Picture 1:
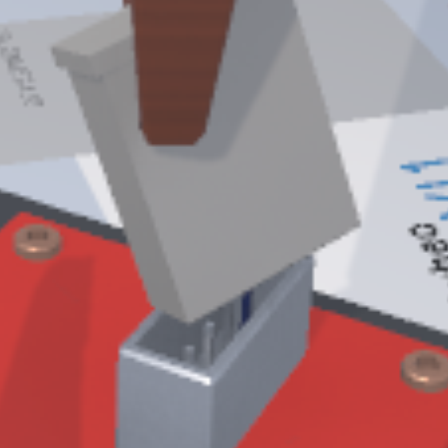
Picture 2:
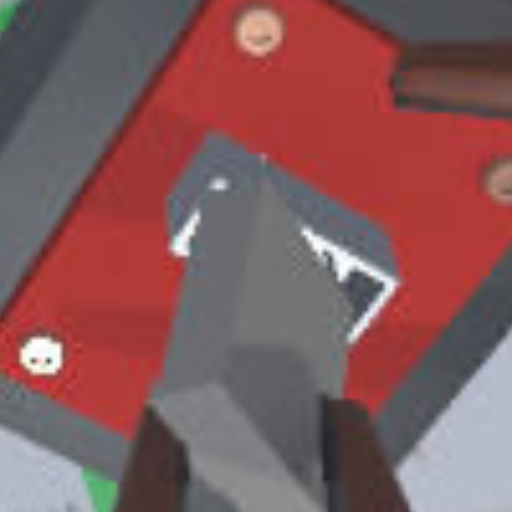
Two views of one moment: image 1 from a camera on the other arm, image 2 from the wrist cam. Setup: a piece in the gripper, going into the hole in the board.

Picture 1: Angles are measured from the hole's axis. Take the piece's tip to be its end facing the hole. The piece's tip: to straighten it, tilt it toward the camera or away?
Away, by 8.2°.
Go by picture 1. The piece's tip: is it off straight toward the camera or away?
Toward, by 8.2°.
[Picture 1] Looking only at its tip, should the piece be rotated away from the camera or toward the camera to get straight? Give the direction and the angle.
Away from the camera, 8.2°
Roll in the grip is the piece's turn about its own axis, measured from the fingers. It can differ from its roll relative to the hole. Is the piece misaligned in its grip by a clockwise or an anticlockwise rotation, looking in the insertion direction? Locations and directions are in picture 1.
Anticlockwise
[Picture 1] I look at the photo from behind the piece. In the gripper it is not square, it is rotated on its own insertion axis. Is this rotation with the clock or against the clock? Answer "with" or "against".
against
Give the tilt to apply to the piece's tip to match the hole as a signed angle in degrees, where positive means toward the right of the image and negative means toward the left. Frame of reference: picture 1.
-20.1°
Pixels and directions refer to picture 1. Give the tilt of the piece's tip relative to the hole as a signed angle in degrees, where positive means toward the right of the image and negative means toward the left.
+20.1°
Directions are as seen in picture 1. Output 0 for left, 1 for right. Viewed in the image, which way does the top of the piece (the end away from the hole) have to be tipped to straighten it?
1
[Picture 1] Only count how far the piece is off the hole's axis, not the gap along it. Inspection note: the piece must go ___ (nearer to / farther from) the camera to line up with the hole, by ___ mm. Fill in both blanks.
Nearer to, 1 mm
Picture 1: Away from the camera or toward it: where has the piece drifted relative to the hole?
Away from it
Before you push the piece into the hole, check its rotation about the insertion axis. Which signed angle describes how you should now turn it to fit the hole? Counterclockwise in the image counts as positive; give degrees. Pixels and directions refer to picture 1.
+29.3°
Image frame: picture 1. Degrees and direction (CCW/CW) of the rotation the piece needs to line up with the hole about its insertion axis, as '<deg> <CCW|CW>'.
29.3 CCW
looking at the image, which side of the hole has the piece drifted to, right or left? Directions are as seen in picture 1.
right
